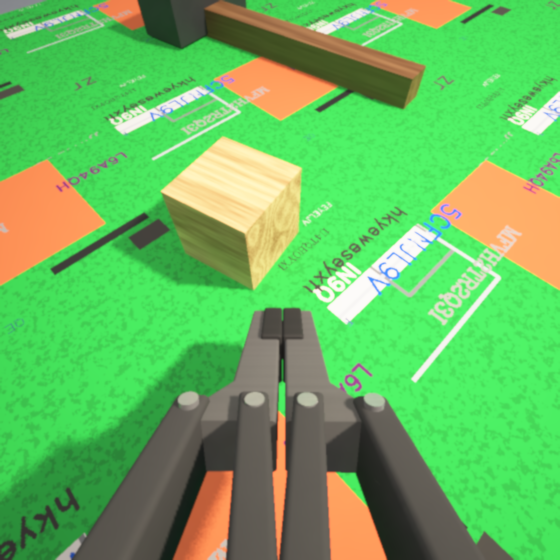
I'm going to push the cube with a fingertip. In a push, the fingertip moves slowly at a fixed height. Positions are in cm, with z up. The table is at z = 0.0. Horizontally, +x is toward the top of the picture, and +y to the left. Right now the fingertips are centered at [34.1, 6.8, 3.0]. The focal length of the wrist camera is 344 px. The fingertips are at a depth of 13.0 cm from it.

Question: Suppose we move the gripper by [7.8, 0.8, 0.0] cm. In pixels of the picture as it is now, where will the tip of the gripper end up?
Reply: [265, 185]

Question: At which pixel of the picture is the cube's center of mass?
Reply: [238, 214]

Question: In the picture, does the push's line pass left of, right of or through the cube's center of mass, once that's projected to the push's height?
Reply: Right of it

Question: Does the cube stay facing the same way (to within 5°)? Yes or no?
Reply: No
